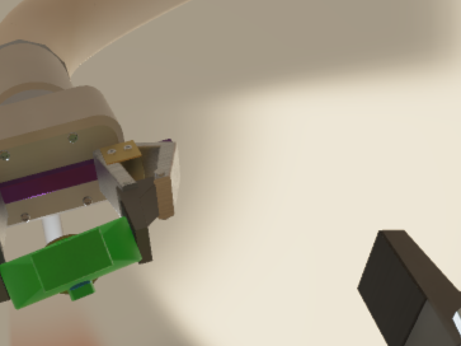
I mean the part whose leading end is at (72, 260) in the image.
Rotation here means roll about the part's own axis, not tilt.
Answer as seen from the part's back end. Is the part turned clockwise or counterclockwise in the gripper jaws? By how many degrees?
clockwise, 7°
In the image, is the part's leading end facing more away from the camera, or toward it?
toward
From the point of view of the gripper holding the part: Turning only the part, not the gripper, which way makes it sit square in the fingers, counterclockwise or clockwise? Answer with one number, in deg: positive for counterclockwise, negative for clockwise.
7
